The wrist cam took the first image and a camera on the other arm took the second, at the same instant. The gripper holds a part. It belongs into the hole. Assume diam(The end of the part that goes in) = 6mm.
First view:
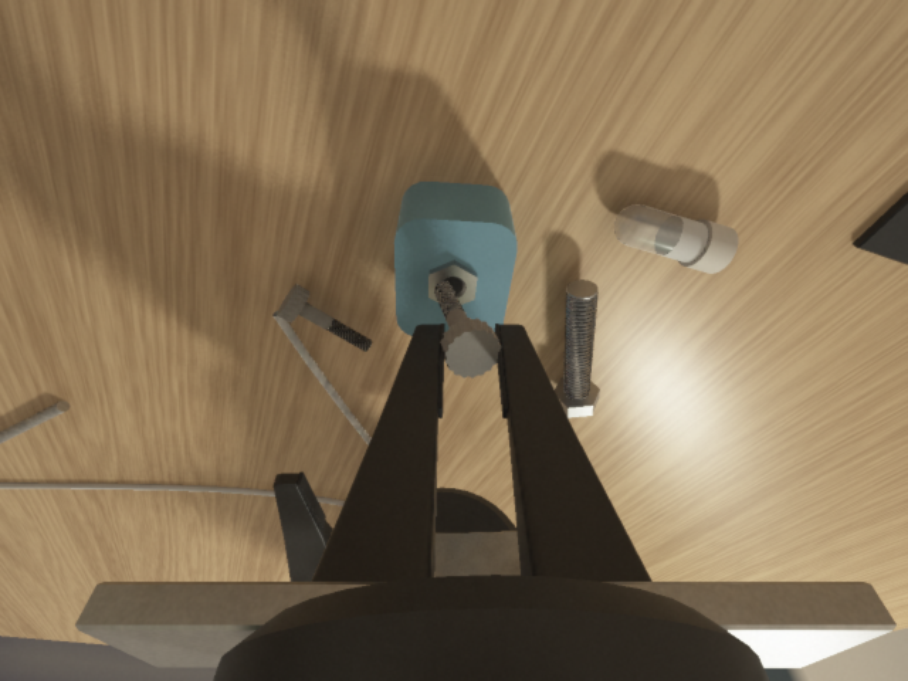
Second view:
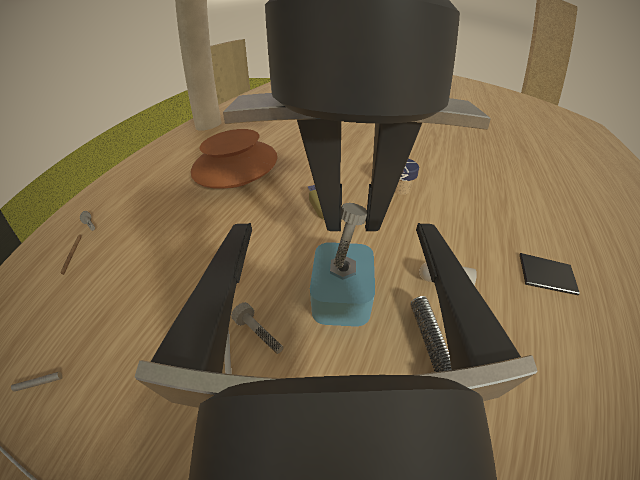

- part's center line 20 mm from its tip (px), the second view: x=346, y=236
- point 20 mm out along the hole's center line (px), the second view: x=344, y=241
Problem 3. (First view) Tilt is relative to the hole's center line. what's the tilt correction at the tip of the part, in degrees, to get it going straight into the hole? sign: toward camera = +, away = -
+11°
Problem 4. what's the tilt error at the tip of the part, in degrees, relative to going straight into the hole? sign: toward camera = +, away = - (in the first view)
-11°
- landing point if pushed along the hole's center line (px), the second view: x=338, y=265
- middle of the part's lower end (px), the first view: x=442, y=289
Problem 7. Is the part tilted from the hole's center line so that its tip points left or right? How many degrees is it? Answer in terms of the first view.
13 deg left
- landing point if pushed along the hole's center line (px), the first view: x=442, y=287
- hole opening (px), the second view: x=343, y=265
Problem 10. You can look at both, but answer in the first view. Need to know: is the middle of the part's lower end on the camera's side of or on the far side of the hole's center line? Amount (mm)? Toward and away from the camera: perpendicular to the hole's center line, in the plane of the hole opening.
0.0 mm
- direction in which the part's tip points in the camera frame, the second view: [-0.21, 0.83, 0.51]
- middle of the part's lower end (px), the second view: x=338, y=264
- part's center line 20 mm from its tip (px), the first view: x=457, y=319
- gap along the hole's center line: 0.9 mm
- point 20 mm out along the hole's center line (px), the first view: x=452, y=329
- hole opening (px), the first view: x=452, y=287
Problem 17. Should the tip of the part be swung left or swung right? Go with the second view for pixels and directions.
It should be swung right.
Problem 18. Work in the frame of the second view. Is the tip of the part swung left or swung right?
It's swung left.
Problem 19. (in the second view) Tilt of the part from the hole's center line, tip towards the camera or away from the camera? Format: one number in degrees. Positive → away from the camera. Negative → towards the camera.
-12
